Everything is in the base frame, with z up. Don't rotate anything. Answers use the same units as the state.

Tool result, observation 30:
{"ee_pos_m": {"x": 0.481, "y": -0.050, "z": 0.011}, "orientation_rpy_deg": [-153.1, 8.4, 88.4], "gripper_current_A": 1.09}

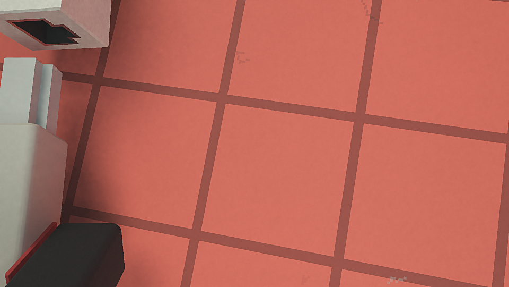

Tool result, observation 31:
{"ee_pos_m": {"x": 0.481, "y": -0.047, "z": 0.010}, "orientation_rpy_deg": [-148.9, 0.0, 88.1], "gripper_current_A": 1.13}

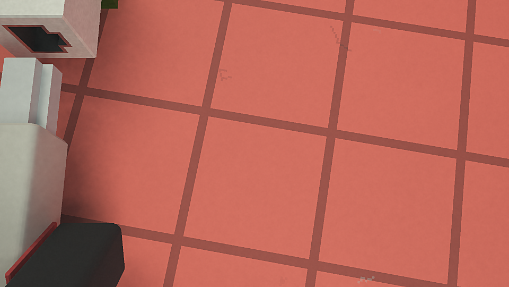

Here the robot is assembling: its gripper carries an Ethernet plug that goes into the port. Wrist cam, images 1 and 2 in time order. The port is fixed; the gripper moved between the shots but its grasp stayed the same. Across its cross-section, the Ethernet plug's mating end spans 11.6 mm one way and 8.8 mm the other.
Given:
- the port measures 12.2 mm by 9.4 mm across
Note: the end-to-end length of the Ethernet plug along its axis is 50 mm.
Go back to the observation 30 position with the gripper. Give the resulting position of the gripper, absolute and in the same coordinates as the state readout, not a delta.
{"x": 0.481, "y": -0.050, "z": 0.011}
